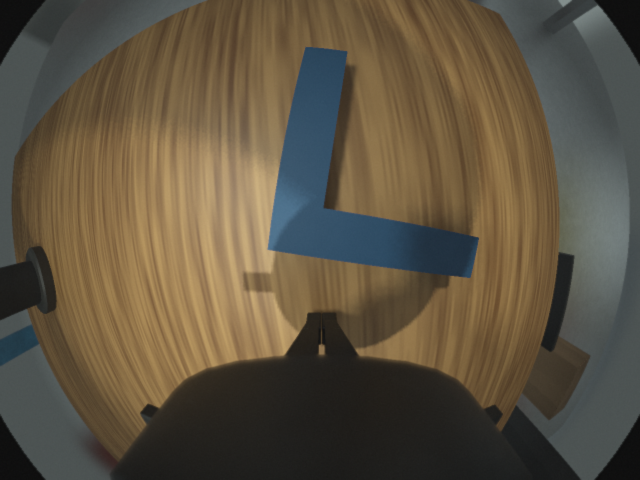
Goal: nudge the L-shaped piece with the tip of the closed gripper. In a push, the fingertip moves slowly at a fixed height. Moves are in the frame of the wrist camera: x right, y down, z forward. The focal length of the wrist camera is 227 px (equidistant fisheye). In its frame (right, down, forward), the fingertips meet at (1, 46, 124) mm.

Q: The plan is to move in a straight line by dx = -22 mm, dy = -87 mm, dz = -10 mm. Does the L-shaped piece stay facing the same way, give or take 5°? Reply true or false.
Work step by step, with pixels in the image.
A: The push goes from (321, 320) to (279, 162).
In the image, it goes mostly up.
The center of mass is at (352, 185).
The push's line passes left of the center of mass.
Pushing up, left of the center of mass, turns it clockwise.
Answer: false

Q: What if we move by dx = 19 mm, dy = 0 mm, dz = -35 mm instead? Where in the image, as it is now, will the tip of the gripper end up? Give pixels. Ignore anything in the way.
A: (366, 347)

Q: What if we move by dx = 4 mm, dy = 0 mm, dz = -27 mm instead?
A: (332, 340)
